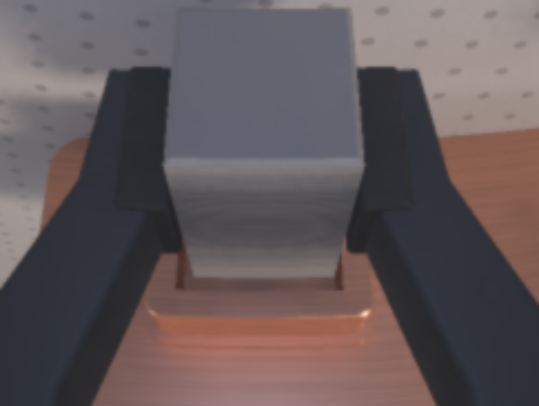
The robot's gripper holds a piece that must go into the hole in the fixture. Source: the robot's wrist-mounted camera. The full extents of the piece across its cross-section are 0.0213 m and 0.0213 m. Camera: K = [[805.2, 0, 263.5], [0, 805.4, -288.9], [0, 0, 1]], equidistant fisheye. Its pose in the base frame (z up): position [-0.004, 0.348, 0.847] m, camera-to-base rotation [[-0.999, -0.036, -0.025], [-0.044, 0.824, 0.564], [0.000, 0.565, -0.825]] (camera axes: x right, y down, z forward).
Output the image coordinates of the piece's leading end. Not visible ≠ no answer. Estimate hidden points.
(263,219)

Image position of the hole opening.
(259,218)

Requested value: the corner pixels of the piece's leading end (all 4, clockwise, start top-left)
(204,165), (323,165), (328,274), (199,274)

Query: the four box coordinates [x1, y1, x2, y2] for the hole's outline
[175, 149, 343, 290]

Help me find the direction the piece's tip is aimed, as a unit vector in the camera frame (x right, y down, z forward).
[0.00, 0.82, 0.57]

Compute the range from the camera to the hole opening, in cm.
14.8 cm

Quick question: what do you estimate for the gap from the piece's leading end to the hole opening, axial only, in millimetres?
10.4 mm

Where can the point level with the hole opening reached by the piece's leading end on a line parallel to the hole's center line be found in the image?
(263,238)

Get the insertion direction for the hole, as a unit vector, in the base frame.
[-0.04, 1.00, 0.00]

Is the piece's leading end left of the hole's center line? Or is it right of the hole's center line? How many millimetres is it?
Right, 0.7 mm

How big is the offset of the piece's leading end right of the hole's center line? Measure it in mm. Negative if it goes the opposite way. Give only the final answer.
0.7

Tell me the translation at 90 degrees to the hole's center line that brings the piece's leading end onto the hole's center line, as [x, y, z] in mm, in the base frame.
[0.8, 0.0, -3.7]

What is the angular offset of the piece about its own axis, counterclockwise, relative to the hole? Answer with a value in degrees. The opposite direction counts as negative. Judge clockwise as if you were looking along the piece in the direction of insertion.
0

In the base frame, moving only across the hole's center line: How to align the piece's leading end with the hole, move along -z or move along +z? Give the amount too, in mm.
-z, 3.7 mm

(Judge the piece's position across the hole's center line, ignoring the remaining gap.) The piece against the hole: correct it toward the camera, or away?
away

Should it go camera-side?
No.
